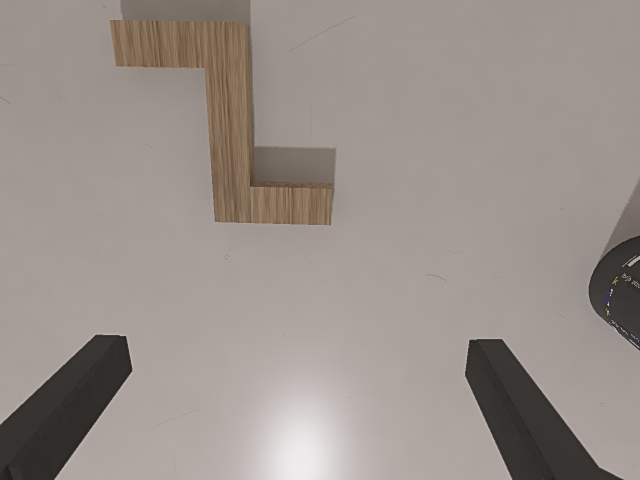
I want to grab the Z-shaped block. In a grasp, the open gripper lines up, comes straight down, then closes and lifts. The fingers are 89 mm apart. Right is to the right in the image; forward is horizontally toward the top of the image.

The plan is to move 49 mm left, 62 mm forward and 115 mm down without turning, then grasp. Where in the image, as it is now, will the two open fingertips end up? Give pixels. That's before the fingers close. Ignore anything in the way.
(119, 98) and (305, 97)

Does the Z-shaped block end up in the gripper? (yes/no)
yes

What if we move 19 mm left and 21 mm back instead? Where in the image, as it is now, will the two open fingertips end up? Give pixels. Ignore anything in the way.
(76, 413) and (389, 419)

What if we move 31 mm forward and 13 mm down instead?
(135, 227) and (465, 228)

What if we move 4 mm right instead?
(145, 353) and (482, 357)

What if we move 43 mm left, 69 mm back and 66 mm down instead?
(126, 393) and (314, 396)

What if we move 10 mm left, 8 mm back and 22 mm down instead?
(135, 333) and (411, 336)

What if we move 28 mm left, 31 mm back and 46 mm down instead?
(124, 349) and (349, 352)

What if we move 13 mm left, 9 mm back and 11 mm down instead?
(109, 354) and (408, 358)

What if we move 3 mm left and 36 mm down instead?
(168, 292) and (426, 294)
